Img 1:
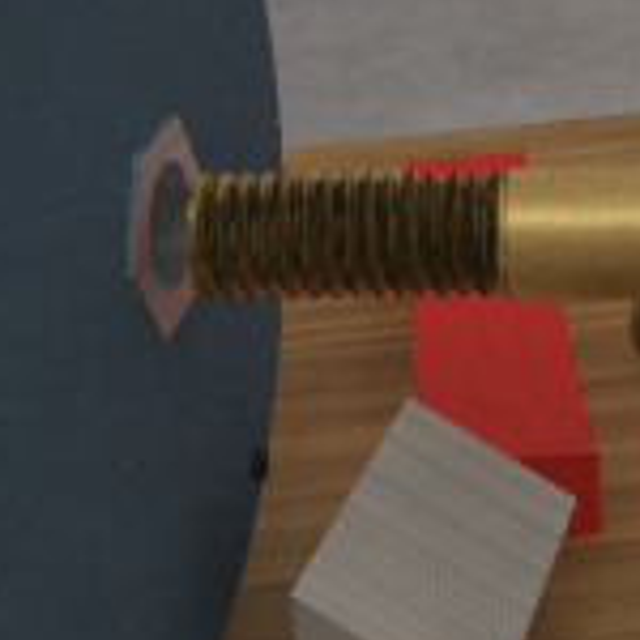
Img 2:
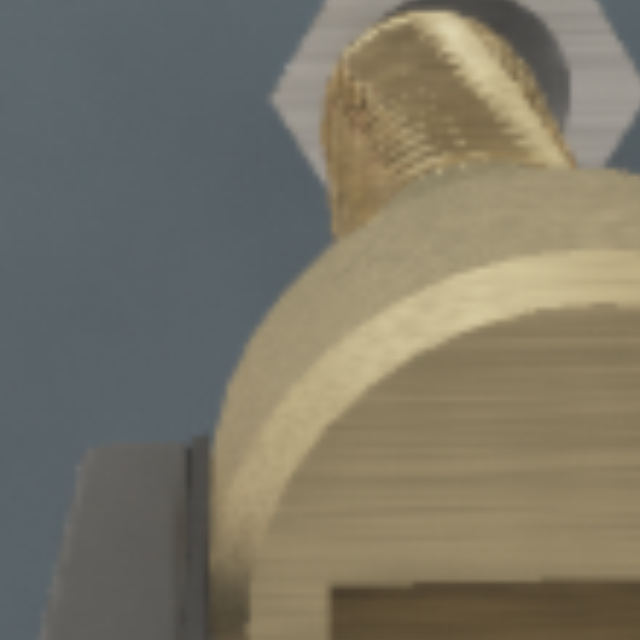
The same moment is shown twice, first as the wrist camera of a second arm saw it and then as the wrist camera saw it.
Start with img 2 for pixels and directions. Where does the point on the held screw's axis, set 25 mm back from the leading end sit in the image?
(454, 197)

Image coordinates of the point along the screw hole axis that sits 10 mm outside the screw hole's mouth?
(465, 125)

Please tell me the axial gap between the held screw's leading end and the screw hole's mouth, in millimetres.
5.7

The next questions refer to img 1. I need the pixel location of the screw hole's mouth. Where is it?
(171, 226)

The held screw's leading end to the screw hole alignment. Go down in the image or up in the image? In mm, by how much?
1.4 mm up

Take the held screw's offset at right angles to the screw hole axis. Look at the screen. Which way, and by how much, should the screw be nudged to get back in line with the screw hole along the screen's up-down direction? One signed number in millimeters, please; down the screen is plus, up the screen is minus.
-1.4 mm

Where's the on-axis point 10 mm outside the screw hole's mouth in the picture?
(233, 227)

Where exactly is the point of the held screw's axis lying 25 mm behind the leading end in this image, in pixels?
(363, 235)

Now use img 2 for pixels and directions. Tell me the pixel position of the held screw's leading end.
(427, 113)

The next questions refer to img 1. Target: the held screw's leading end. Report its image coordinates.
(201, 236)

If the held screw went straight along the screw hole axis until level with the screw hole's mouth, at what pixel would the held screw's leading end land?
(165, 235)

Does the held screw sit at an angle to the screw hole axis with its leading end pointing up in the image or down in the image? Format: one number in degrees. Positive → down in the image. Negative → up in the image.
0.8

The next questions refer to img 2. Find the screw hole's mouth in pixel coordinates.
(459, 96)

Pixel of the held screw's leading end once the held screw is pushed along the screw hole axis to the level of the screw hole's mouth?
(424, 97)

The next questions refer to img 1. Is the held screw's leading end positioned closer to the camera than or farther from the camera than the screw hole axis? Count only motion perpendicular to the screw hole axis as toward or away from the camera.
closer

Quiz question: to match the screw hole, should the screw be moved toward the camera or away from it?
Away from it

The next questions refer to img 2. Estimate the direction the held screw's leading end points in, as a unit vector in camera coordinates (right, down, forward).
[0.00, -0.29, 0.96]

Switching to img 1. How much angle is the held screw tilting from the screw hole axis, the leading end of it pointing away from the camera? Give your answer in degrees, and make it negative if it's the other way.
-2.2

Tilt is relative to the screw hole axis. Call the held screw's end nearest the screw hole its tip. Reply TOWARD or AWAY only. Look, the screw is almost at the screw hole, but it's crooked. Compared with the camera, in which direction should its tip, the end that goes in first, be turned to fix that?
AWAY

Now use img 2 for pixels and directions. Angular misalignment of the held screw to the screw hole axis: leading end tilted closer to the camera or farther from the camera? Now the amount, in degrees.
0.6 deg closer
